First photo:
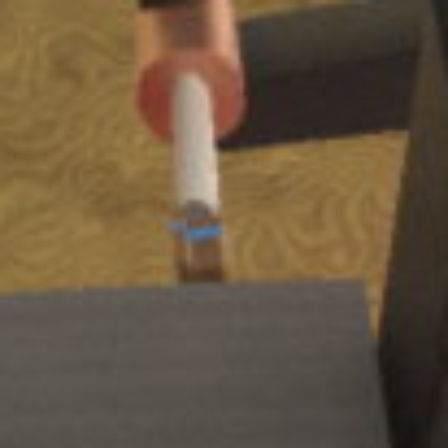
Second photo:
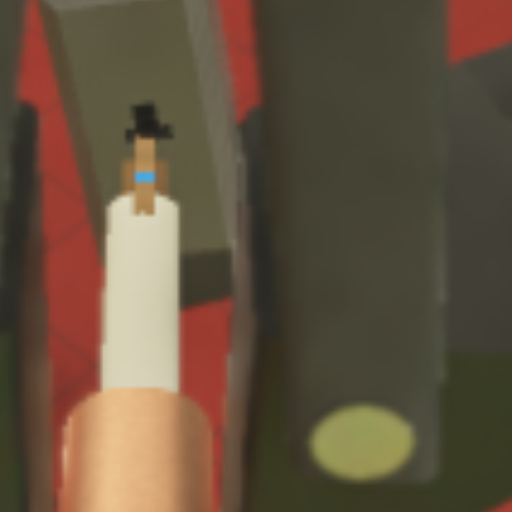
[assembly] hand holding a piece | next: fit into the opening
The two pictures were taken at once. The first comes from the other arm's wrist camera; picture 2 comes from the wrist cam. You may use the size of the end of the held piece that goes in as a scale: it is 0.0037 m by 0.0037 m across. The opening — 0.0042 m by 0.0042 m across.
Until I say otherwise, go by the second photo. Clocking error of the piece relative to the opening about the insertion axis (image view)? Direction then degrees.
CW 10 deg
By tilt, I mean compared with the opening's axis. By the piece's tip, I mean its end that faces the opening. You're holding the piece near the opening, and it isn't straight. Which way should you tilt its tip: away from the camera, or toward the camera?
away
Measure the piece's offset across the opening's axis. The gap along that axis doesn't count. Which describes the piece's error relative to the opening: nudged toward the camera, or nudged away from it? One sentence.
It's nudged toward the camera.
